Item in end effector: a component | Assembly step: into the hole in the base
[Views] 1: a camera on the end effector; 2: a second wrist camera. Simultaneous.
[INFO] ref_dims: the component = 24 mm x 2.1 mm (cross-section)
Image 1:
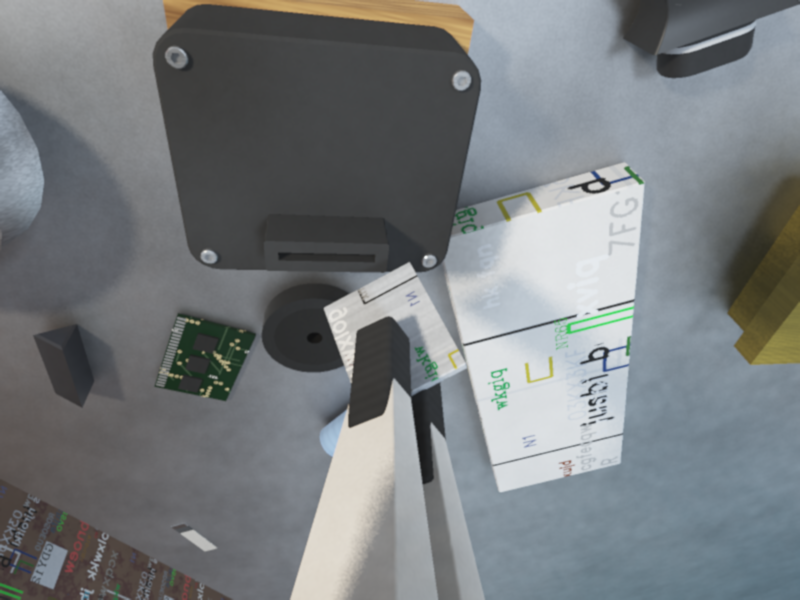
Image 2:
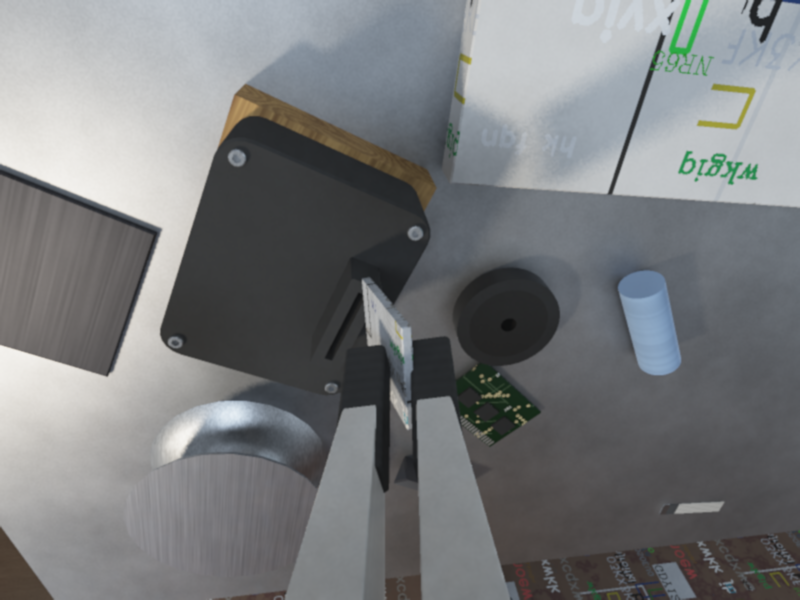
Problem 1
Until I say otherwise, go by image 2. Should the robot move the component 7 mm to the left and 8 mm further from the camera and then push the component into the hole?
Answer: No. Tilt the component's rear end 12° to the left and 11° further from the camera, pivoting on its leading end. Twist it 28° clockwise, as seen from its rear end. Then make that move, and slide it straight in.
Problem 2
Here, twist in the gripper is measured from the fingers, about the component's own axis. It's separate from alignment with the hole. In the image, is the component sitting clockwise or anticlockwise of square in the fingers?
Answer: clockwise
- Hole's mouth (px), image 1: [327, 257]
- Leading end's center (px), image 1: [367, 287]
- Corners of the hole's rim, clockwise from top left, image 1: [278, 252], [375, 254], [374, 262], [278, 260]
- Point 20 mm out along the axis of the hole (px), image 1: [328, 309]
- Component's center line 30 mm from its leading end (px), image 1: [412, 384]
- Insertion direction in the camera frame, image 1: [-0.12, -0.64, 0.76]
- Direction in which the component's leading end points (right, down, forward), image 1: [-0.35, -0.70, 0.62]
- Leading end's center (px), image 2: [369, 321]
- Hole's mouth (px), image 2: [344, 327]
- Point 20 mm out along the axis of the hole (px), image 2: [345, 373]
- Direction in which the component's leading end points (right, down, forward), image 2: [-0.31, -0.34, 0.89]
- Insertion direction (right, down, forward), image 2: [-0.11, -0.53, 0.84]
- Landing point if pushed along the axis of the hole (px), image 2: [367, 303]
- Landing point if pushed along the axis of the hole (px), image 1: [365, 266]
